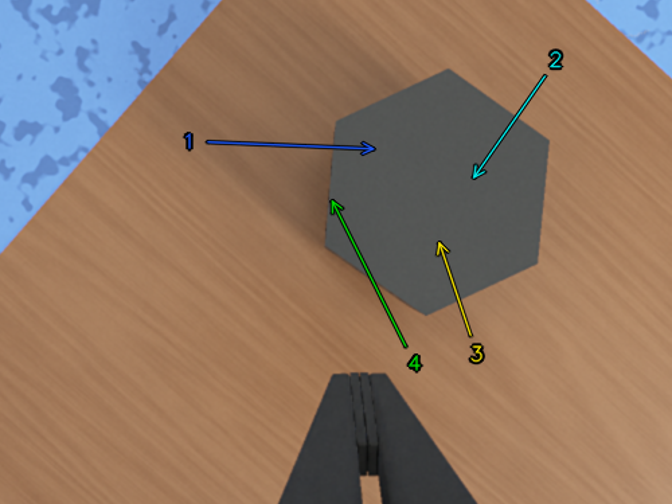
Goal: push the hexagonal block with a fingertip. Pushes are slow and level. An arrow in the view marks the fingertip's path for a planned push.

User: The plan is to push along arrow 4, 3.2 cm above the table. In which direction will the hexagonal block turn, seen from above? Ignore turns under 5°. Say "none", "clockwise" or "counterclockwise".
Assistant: clockwise
